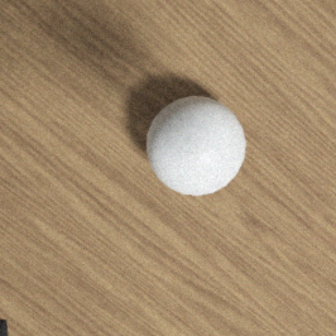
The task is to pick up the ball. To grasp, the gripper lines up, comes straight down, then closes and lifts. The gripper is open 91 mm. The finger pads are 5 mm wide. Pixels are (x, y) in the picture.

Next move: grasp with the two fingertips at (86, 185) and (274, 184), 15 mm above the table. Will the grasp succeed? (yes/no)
no
